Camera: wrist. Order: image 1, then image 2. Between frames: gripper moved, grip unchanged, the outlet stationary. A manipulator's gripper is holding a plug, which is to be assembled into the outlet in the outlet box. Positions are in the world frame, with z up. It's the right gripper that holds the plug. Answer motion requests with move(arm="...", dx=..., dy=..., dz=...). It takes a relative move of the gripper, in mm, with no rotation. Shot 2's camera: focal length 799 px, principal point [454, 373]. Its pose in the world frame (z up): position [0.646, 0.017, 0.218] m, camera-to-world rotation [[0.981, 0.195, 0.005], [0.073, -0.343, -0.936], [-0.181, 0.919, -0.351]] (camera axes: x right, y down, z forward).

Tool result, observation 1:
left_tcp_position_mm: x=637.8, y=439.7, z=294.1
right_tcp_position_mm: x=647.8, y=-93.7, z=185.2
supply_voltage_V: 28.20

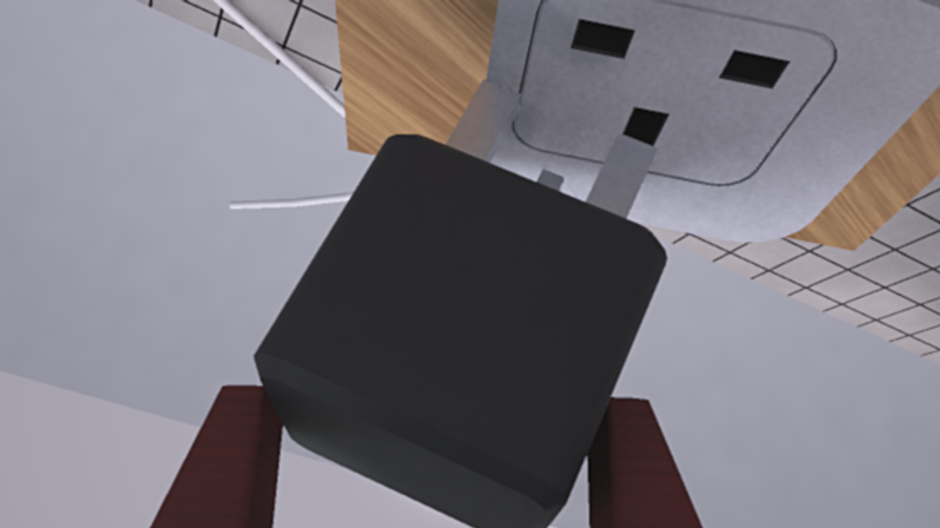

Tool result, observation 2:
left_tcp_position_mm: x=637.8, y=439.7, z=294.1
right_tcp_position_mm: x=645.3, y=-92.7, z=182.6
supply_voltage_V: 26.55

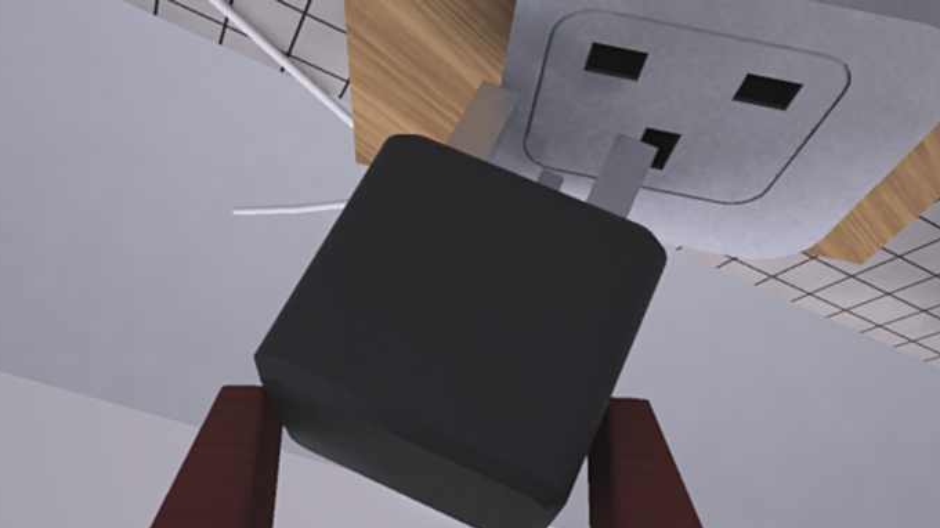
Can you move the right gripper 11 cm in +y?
move(arm="right", dx=0.0, dy=110.0, dz=0.0)
